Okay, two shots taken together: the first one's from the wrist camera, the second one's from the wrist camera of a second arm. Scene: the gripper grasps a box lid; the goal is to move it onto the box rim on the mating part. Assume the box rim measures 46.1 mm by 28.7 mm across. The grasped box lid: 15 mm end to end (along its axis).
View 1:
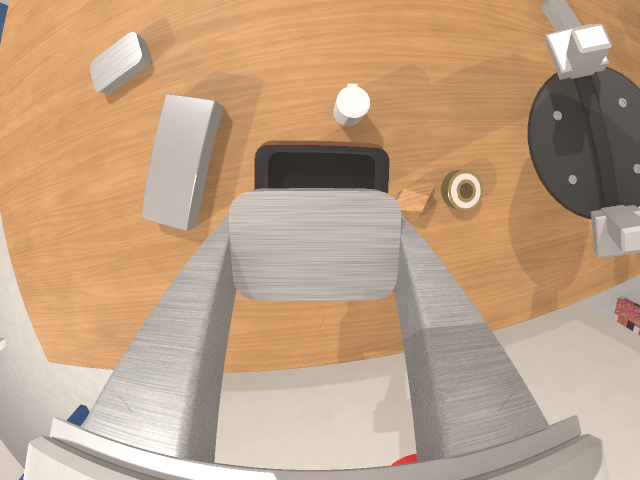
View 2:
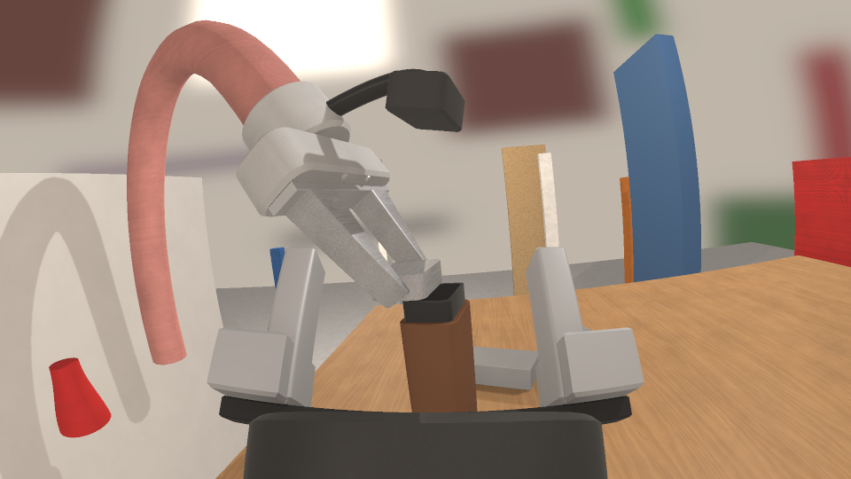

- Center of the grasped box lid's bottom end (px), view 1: (314, 237)
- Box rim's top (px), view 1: (322, 187)
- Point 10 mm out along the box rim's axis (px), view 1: (322, 188)
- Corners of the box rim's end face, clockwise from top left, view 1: (255, 145), (389, 148), (385, 230), (255, 227)
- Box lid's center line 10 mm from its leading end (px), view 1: (314, 244)
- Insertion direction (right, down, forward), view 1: [-0.02, -0.22, 0.98]
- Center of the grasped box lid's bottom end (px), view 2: (409, 290)
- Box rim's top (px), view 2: (435, 291)
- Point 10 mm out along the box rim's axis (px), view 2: (433, 276)
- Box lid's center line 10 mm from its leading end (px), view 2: (407, 274)
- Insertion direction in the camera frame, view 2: [0.10, 0.99, 0.09]
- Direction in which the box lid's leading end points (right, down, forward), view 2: [0.11, 0.99, 0.09]
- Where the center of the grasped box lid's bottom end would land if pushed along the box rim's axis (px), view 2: (409, 291)
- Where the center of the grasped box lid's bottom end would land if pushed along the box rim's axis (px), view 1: (314, 237)
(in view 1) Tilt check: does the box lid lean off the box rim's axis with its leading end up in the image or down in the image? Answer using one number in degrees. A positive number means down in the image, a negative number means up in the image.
-0.4
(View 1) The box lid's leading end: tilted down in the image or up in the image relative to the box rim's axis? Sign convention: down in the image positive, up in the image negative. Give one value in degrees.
-0.4
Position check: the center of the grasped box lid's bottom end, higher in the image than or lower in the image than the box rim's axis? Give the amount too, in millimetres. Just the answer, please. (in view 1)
Lower, 17.2 mm
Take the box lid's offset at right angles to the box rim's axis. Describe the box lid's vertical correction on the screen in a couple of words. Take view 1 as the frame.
Move it up
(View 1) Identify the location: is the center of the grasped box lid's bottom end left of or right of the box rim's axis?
Left
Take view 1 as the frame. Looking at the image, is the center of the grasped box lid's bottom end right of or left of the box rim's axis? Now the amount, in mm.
Left, 2.4 mm
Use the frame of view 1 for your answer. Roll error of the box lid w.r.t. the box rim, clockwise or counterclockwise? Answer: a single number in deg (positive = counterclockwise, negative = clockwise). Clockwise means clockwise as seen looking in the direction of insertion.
1.2
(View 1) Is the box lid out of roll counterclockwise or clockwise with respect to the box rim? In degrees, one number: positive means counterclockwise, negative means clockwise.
1.2
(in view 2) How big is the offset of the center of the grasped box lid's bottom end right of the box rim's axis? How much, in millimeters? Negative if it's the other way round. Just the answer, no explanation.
-15.7
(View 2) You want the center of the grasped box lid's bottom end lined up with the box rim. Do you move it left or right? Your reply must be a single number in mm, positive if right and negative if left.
15.7
